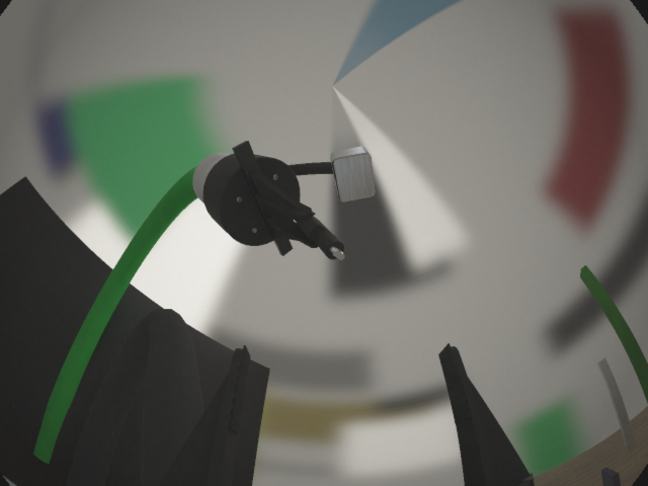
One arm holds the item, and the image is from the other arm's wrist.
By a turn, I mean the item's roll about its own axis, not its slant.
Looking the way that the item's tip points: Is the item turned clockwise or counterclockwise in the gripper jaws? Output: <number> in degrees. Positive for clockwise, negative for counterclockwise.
28
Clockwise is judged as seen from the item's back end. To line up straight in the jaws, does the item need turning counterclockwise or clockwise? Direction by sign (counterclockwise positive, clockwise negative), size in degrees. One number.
28
